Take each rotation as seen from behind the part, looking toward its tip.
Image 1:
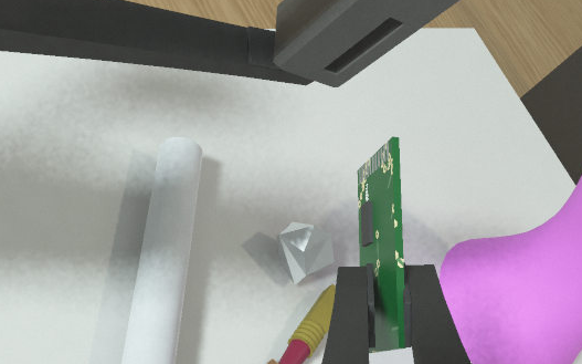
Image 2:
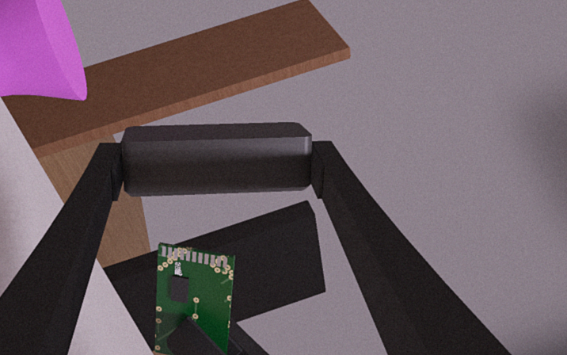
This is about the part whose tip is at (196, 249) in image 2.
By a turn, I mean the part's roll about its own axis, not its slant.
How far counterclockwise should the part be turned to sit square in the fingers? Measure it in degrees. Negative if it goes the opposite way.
17
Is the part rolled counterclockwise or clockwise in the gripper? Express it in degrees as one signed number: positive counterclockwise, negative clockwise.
-17
